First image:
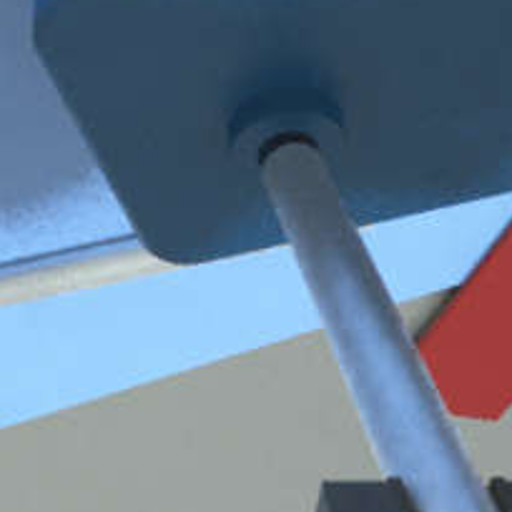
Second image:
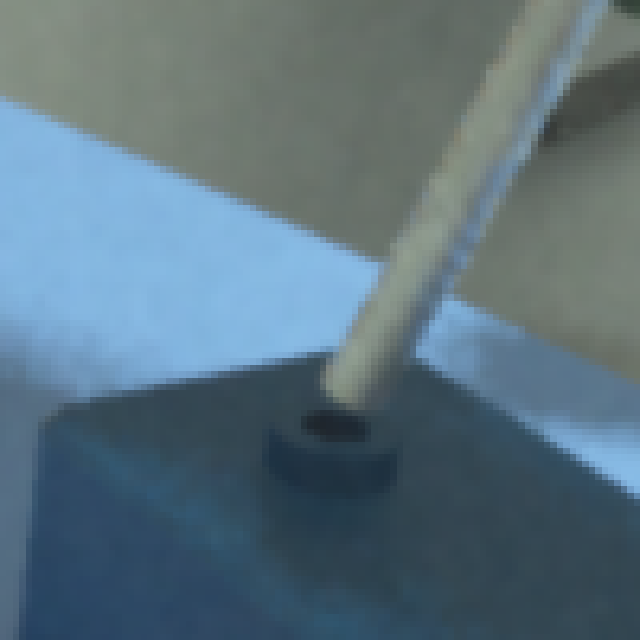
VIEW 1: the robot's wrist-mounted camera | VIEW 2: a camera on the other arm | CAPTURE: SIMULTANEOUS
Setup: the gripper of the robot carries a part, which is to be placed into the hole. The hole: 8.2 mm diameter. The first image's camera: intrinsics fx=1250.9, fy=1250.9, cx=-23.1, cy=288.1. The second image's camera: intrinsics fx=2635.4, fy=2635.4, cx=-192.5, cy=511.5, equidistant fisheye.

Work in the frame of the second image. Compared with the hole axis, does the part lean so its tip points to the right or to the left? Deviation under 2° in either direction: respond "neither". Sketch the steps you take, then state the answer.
Tip at x=351, y=393
30 mm back along its center line: x=478, y=166
If it were straight, that would be at x=390, y=142
The difference has a component of 91.3 px to the right
At about 9.25 px/mm, that's 91.3 / 9.25 = 9.9 mm
Its rear end leans asin(9.9 / 30) = 19° that way, so its tip points to the left
Answer: Left
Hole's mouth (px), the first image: x=288, y=153
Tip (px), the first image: x=292, y=169
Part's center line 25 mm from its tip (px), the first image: x=339, y=273
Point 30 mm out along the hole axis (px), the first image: x=312, y=338
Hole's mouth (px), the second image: x=336, y=426
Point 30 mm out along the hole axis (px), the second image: x=374, y=177
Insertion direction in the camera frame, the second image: [-0.05, 0.88, 0.48]
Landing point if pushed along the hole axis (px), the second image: x=346, y=426
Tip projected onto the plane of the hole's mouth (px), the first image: x=289, y=147
